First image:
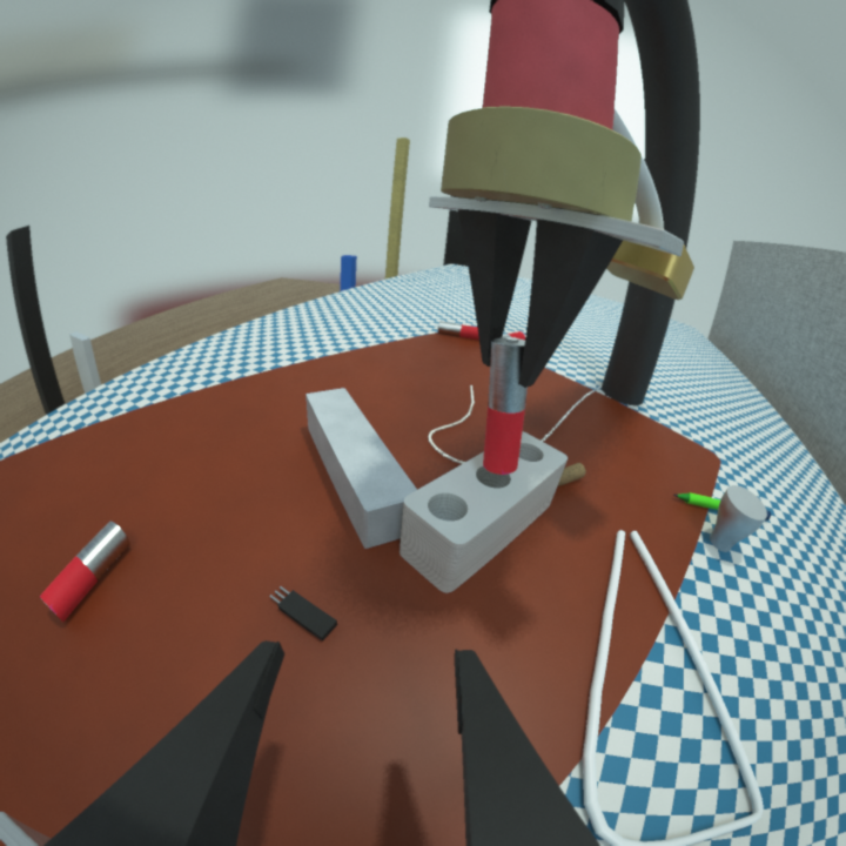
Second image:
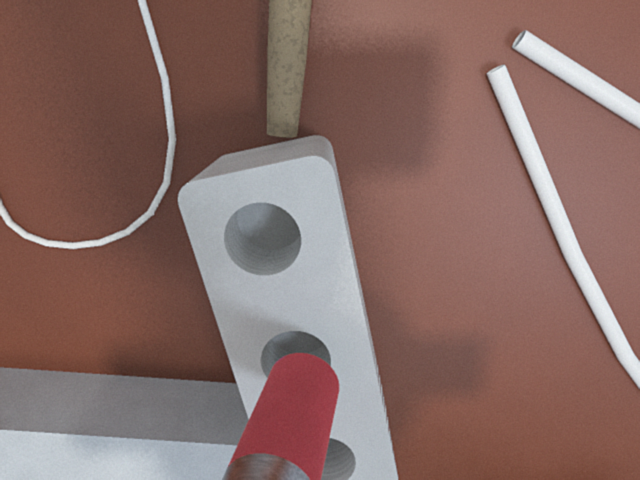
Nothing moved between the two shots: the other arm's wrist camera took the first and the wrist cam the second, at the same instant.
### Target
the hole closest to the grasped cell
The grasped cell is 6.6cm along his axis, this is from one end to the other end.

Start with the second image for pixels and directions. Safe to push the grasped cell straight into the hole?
No. Tilt the grasped cell's tail end 9 deg right, pivoting on its leading end. Shift the grasped cell 2.8 mm left. Then push it straight in.
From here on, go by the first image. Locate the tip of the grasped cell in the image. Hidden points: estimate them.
[500, 465]
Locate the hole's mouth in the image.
[493, 476]
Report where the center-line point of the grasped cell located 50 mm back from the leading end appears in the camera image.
[509, 372]
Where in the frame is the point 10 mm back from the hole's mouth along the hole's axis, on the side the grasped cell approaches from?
[497, 461]
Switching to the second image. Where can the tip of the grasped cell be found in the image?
[304, 382]
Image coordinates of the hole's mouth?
[295, 361]
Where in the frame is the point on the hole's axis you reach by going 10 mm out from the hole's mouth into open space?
[293, 384]
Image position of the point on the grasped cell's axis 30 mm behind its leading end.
[273, 476]
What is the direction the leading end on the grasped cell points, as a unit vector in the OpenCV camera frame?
[0.17, -0.34, 0.93]
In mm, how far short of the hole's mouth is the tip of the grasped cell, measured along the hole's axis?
9.2 mm
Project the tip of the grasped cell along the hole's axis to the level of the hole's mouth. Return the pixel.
[305, 362]
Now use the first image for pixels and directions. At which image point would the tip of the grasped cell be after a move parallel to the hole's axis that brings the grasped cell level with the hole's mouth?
[496, 479]
